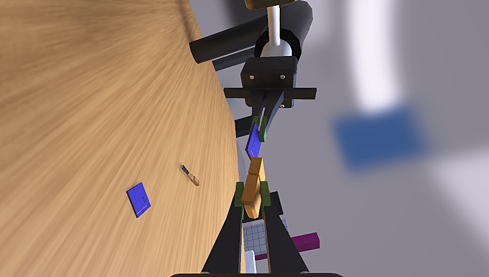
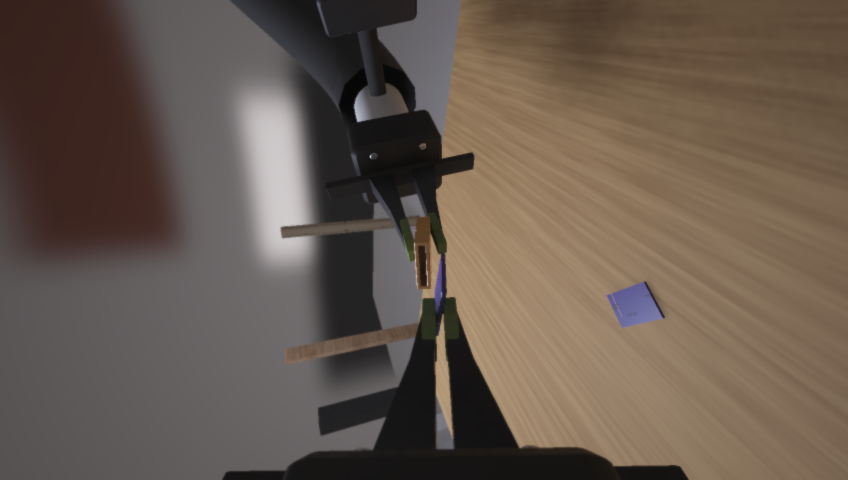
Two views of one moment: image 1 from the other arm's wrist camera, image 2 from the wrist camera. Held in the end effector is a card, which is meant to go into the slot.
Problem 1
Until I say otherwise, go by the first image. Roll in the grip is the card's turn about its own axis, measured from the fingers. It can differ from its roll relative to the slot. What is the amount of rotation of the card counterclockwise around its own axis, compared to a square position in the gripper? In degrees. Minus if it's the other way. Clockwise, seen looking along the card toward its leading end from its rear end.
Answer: -10
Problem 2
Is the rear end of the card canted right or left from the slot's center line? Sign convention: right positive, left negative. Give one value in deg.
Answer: +1
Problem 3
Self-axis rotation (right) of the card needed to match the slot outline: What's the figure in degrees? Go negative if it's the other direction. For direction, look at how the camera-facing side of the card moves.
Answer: +9
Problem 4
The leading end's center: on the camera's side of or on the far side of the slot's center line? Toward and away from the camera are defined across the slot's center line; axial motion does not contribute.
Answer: far side
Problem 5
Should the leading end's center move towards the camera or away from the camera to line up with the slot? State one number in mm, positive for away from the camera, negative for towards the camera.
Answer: -1.7
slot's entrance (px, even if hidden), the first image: [259, 167]
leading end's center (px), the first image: [250, 158]
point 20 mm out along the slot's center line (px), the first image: [263, 148]
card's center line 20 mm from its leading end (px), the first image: [255, 140]
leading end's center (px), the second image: [439, 273]
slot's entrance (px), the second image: [422, 266]
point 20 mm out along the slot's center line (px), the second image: [421, 288]
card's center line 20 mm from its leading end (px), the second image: [439, 297]
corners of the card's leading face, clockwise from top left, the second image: [441, 252], [445, 253], [438, 292], [434, 291]
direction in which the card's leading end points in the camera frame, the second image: [0.04, -0.46, 0.89]
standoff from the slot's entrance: 7.3 mm
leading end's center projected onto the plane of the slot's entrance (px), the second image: [439, 265]
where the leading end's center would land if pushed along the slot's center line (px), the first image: [248, 165]
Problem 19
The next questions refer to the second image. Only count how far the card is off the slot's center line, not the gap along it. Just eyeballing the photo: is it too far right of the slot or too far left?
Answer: It's too far right.
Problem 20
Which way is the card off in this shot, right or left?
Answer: It's off to the right.
